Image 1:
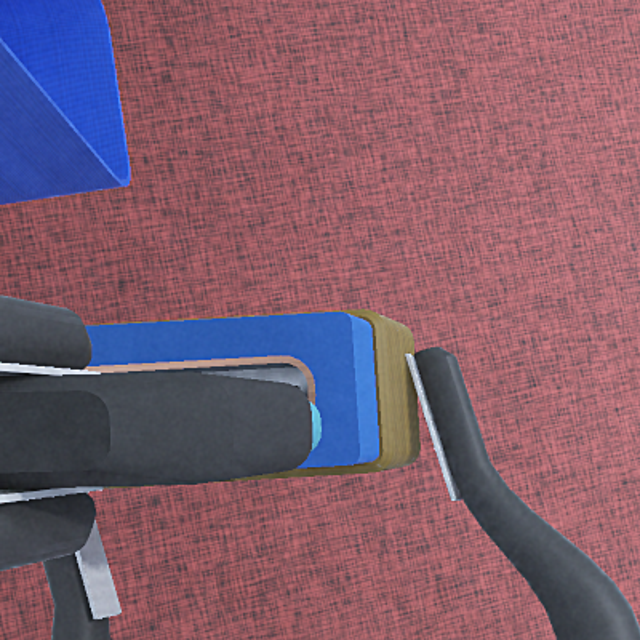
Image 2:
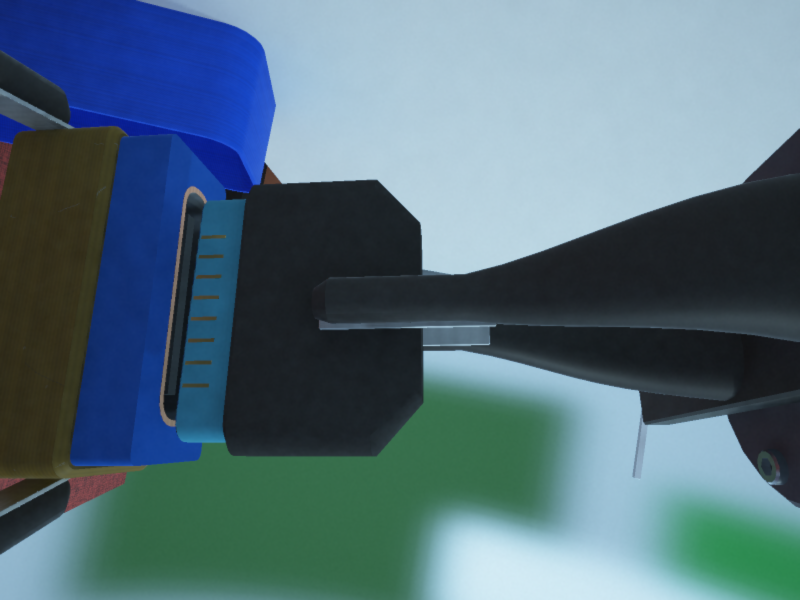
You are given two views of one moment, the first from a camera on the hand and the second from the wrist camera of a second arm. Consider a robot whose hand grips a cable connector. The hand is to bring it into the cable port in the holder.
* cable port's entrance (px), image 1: [163, 398]
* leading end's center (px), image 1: [172, 429]
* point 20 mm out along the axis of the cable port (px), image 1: [44, 393]
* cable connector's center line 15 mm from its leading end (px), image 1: [85, 431]
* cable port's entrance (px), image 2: [187, 301]
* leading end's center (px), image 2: [200, 315]
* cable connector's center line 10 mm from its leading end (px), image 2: [270, 313]
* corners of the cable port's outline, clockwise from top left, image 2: [188, 185], [208, 205], [186, 420], [160, 418]
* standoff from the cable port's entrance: 4.2 mm
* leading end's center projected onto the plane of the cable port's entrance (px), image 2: [171, 315]
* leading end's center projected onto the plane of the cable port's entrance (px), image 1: [191, 429]
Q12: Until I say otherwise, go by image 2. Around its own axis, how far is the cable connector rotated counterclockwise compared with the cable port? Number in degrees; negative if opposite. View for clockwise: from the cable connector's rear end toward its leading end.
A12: -2
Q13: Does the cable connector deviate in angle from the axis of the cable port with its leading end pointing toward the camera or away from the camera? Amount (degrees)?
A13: 0 deg
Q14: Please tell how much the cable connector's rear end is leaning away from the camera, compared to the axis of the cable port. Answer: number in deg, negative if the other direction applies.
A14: 0
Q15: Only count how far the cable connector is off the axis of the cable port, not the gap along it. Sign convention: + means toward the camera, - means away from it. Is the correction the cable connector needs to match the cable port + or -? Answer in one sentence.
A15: The correction is -.
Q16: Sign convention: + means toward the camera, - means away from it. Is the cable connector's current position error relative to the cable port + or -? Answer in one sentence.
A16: The error is +.
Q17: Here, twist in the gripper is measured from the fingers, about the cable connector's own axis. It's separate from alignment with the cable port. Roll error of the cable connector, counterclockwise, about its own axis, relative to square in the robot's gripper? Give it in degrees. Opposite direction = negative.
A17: 1
